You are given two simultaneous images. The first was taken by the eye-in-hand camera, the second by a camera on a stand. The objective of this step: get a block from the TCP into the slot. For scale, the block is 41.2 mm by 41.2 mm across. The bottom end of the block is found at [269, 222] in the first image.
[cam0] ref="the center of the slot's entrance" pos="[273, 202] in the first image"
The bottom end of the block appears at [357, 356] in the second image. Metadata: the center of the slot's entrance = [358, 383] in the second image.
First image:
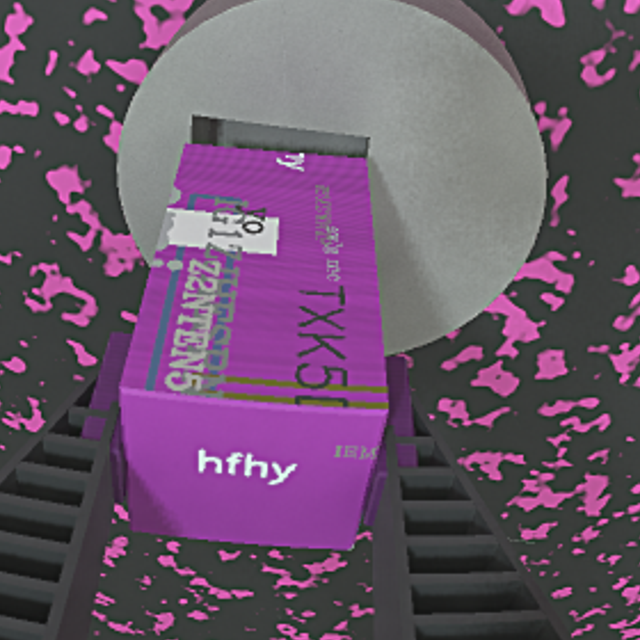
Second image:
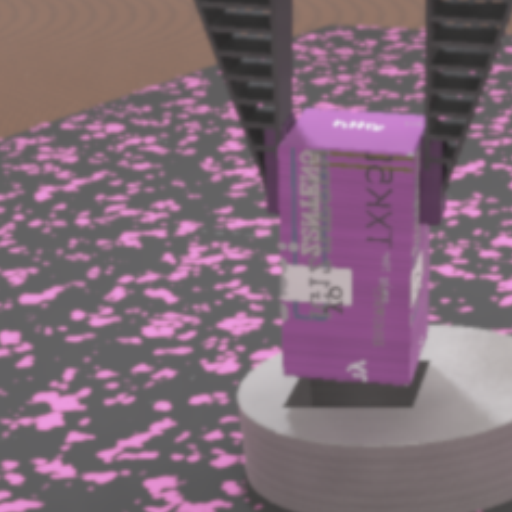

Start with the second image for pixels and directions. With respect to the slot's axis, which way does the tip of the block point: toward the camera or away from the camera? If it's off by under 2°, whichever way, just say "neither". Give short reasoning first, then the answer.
If it were straight, the block would be seen about 69° from end-on
It's seen about 66° from end-on
Its back end leans 69 - 66 = 3° toward the camera, so its tip points away from the camera
Final answer: away
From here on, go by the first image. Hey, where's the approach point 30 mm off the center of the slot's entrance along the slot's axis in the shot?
[255, 273]
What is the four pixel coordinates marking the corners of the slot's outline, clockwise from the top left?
[191, 114], [370, 137], [349, 280], [186, 258]
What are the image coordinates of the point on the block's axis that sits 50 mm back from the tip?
[256, 373]
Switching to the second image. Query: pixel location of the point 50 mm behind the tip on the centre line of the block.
[357, 212]
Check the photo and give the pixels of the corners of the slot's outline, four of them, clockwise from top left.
[308, 360], [431, 359], [412, 407], [281, 408]
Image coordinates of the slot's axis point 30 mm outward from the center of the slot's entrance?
[351, 297]
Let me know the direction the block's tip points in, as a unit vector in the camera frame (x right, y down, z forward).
[-0.04, 0.89, 0.46]
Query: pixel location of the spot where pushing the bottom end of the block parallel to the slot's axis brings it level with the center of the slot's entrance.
[359, 383]
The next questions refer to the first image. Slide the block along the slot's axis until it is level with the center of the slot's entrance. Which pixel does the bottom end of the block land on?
[274, 202]
